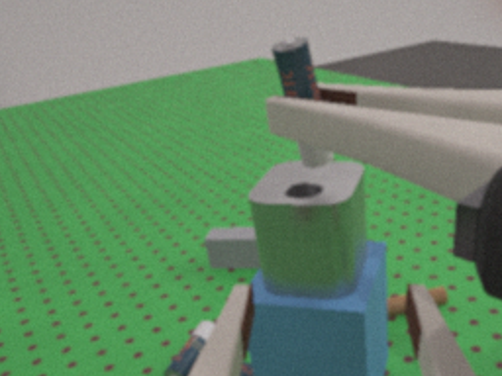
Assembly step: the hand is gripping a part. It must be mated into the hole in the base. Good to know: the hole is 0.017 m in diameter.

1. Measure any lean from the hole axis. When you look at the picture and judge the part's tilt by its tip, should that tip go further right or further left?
The tip should go further left.

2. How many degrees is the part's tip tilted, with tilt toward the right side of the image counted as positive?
8°

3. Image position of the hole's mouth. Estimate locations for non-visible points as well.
(303, 190)

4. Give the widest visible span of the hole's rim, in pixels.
38

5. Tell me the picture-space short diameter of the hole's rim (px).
15

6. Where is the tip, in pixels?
(318, 160)

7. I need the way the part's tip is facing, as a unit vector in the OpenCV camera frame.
[0.21, 0.71, 0.67]

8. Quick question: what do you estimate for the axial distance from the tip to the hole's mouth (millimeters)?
10.4

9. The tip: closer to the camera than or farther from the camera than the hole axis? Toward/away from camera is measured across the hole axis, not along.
farther

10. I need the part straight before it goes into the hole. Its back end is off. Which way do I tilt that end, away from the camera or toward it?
Away from the camera.

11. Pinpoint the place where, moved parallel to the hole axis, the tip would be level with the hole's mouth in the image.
(320, 182)

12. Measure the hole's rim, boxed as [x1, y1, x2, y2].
[284, 182, 322, 198]

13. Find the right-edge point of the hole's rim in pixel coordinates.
(322, 188)

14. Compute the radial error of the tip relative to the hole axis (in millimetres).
10.6
